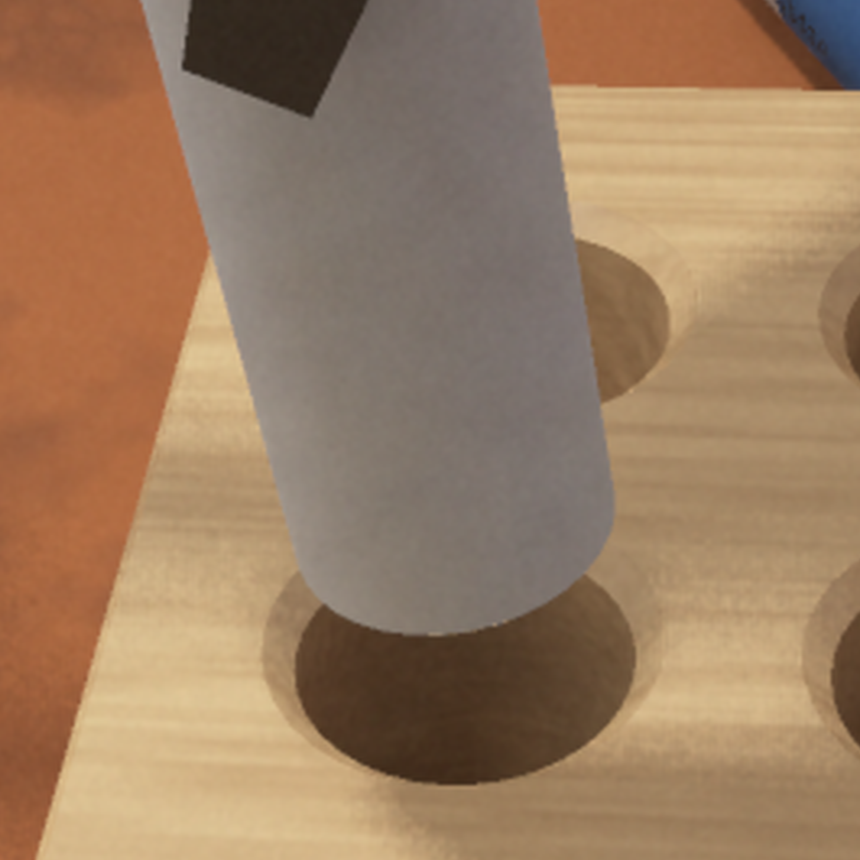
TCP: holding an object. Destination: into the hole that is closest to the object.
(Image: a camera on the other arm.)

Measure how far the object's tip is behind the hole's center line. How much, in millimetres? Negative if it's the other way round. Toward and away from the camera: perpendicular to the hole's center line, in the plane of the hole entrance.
-1.3
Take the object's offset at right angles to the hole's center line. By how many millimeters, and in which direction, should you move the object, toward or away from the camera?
1.3 mm away from the camera
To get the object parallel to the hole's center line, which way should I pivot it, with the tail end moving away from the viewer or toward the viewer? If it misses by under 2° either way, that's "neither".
neither
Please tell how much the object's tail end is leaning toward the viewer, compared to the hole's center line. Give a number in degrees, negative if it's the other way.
-1
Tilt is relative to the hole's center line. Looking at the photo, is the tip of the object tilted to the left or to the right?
To the right.
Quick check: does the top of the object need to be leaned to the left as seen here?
No.
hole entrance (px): (462, 638)
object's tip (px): (456, 534)
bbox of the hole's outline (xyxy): [291, 522, 635, 763]
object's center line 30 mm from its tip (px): (365, 111)
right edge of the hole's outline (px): (634, 625)
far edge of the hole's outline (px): (454, 523)
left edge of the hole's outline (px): (291, 651)
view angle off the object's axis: 50°
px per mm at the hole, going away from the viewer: 10.8
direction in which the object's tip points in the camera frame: [0.16, 0.65, 0.74]
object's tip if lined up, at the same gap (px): (453, 520)
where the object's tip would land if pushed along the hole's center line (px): (465, 651)
